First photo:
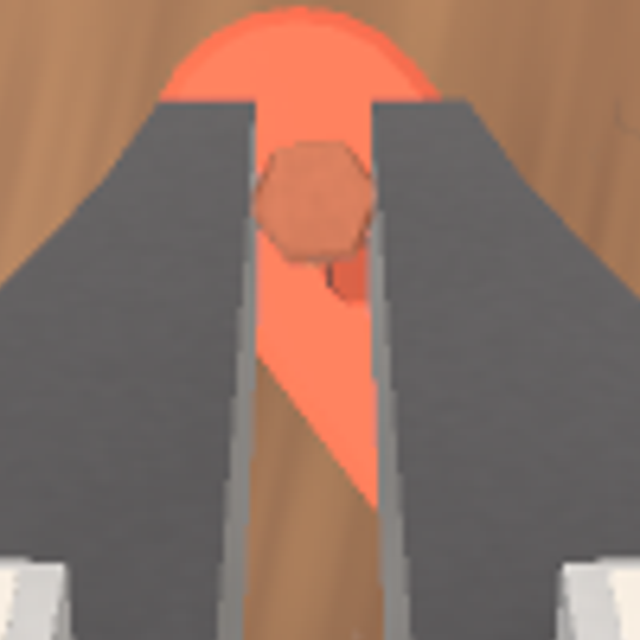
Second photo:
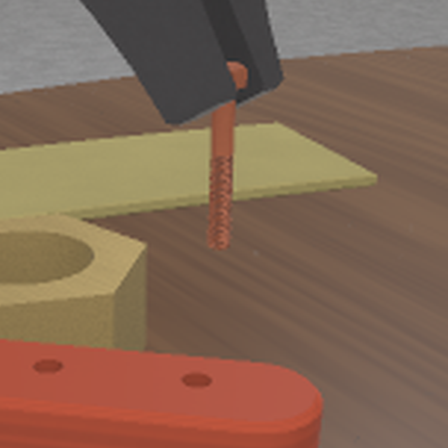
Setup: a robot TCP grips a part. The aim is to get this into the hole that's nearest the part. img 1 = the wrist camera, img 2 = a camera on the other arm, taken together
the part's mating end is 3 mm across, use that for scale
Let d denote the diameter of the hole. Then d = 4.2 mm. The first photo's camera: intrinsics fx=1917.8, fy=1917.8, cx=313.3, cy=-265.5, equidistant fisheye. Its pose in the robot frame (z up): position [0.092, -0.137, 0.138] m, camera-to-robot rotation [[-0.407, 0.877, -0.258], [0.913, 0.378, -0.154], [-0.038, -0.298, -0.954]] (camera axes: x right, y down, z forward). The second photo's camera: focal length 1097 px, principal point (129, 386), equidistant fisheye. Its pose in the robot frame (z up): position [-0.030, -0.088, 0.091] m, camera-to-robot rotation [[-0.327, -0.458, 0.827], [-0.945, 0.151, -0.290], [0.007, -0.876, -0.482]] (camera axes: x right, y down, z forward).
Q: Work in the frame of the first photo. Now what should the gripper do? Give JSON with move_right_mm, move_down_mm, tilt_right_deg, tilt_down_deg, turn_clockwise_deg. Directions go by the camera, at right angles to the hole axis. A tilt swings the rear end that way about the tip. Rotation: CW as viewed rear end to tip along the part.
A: {"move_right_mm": 2.0, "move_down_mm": 1.1, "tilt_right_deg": -2, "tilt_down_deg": 2, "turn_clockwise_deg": 0}
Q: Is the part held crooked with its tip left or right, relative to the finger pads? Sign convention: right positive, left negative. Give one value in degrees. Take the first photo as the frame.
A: 0
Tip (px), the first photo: (313, 240)
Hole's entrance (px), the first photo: (358, 270)
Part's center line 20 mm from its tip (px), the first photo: (315, 207)
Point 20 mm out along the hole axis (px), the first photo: (352, 261)
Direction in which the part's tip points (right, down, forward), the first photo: [0.00, 0.32, 0.95]
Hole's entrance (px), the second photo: (196, 380)
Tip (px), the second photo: (219, 245)
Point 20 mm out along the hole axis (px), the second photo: (202, 241)
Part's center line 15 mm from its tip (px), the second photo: (222, 134)
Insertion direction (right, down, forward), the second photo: [-0.01, 0.88, 0.48]
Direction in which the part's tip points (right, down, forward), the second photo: [0.00, 0.85, 0.52]
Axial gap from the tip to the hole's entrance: 19.3 mm
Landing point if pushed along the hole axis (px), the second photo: (212, 378)
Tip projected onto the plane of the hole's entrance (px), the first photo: (325, 252)
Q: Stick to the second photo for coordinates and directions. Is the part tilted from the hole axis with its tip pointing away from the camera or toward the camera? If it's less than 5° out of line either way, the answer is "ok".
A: ok
